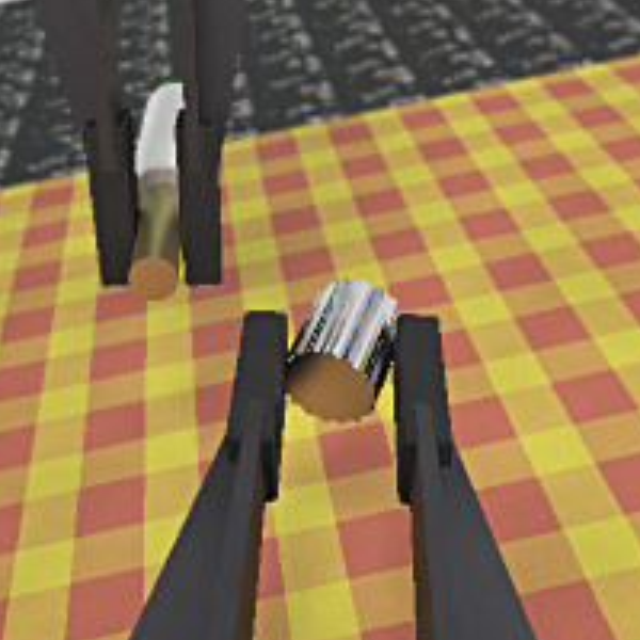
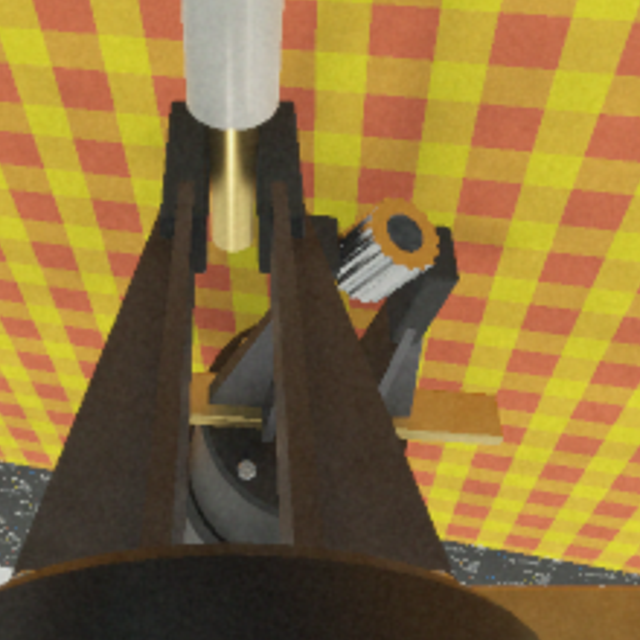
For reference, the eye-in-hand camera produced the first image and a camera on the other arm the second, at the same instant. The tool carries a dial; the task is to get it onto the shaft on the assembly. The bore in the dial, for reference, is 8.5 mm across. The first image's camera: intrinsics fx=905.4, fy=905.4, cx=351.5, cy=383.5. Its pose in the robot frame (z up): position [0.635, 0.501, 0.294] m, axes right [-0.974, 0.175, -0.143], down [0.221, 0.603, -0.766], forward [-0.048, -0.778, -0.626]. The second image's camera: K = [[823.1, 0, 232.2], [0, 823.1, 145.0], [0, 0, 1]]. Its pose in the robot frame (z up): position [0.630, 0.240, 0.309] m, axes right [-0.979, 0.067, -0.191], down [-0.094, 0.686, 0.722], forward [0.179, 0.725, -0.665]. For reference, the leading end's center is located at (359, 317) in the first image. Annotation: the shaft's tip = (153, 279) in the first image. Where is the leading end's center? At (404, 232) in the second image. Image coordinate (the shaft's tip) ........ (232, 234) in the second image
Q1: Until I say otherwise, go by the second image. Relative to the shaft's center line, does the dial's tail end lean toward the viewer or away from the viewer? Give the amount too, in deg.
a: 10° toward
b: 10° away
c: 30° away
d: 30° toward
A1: b
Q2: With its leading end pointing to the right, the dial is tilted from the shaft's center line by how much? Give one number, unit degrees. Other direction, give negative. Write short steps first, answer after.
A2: Leading end at (404, 232)
10 mm back along its center line: (378, 253)
If it were straight, that would be at (398, 264)
The difference has a component of 20.4 px to the left
At about 4.87 px/mm, that's 20.4 / 4.87 = 4.2 mm
Its tail end leans asin(4.2 / 10) = 25° that way, so its leading end points to the right
Answer: 25
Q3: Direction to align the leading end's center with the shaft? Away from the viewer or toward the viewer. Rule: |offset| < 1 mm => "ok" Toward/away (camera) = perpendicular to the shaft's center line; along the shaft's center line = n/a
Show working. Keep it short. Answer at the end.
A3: The second image: leading end at (404, 232), shaft at (232, 234)
The first image: leading end at (359, 317), shaft at (153, 279)
Let g be the gap along the axis, d the offset away from the second image's camera, and s the offset to the right in the second image
s ≈ 33.2 mm
In the second image it looks -0.3 mm out along the axis: 0.65 g - 0.75 d + 0.12 s = -0.3
In the first image it looks 0.7 mm out along the axis: 0.47 g + 0.83 d - 0.32 s = 0.7
Solving: g = 5.5 mm, d = 10.5 mm
Answer: toward
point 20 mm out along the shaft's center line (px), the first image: (144, 341)
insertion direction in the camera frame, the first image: [-0.11, -0.56, 0.82]
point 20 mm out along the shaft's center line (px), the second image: (233, 297)
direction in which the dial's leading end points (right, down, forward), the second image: [0.39, -0.51, -0.77]
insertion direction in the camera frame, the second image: [0.00, -0.73, -0.68]
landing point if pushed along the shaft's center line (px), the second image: (408, 214)
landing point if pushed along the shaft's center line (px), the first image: (355, 301)
